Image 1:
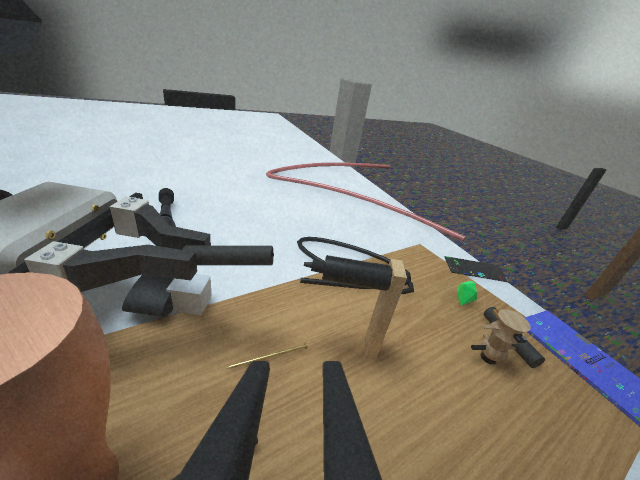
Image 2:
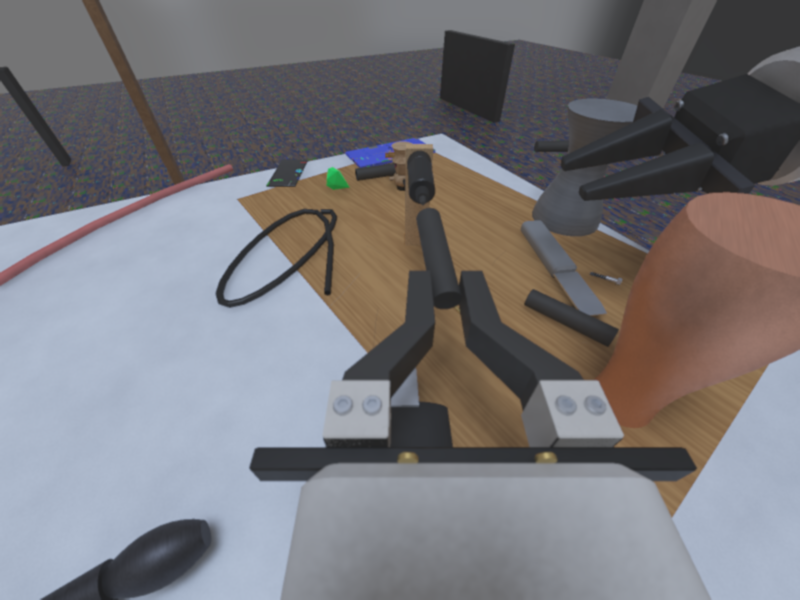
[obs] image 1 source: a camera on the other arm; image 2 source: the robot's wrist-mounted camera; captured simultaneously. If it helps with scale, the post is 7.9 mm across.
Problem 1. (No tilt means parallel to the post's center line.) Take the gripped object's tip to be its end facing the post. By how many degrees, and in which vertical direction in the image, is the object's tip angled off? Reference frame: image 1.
9° up
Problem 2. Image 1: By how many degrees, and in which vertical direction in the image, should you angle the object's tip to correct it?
9° down
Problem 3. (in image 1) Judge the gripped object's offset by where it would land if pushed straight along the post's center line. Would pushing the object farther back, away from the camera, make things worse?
No
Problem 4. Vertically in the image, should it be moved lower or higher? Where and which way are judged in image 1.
Lower
